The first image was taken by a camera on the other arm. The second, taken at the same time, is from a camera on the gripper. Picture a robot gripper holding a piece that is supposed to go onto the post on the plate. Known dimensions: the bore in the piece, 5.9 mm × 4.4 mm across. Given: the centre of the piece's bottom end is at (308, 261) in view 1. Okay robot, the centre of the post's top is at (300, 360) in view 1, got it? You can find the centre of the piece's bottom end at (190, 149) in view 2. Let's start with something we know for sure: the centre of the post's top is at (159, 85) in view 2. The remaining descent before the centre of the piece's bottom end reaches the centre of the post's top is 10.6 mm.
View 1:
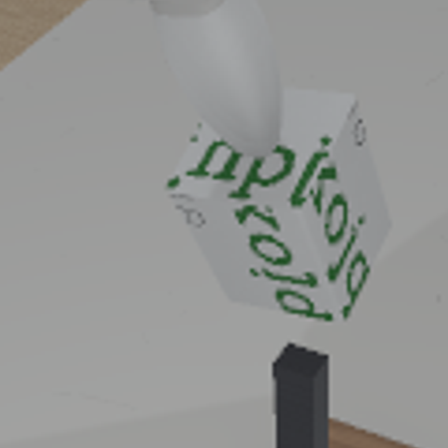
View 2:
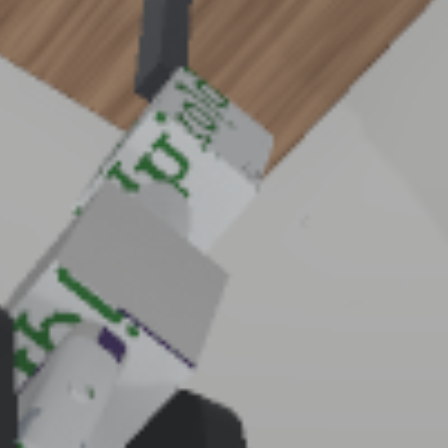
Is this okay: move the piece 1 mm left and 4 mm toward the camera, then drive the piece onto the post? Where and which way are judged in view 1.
Not yet. Swing the piece's tail end 16° right and 10° away from the camera, pivoting on its leading end. Then make that move, and push it straight on.
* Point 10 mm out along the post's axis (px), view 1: (299, 292)
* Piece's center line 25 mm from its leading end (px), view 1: (231, 78)
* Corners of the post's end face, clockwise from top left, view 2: (159, 61), (186, 79), (160, 109), (133, 92)
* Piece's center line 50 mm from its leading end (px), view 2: (95, 330)
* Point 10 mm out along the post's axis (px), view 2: (155, 133)
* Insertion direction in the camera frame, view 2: [0.10, -0.57, 0.81]
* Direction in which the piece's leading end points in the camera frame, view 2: [0.23, -0.30, 0.92]
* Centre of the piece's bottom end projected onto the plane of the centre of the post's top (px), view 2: (193, 98)
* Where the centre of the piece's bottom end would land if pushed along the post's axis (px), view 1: (309, 334)
